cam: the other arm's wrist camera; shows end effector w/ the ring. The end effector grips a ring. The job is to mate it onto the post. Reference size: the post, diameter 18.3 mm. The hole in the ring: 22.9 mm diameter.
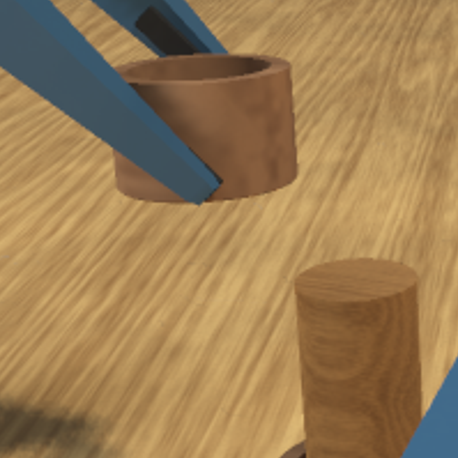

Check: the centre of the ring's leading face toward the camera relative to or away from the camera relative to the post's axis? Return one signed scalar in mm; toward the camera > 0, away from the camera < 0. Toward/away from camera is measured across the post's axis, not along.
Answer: -29.5
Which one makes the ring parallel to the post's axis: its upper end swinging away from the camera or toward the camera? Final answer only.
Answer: Toward
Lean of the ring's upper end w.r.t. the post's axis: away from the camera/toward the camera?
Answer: Away
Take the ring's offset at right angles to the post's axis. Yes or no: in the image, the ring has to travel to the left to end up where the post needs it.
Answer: No
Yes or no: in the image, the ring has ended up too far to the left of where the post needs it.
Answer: Yes
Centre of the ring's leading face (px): (208, 181)
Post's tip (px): (356, 278)
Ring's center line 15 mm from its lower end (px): (201, 91)
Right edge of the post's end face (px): (416, 274)
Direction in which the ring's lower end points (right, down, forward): [0.01, 0.96, 0.27]
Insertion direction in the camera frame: [0.00, 0.95, 0.32]
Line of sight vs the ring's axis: 77 deg
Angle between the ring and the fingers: 44 deg
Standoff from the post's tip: 8.0 mm
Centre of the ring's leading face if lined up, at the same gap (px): (353, 228)
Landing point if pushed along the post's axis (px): (212, 227)
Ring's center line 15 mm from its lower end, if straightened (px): (201, 92)
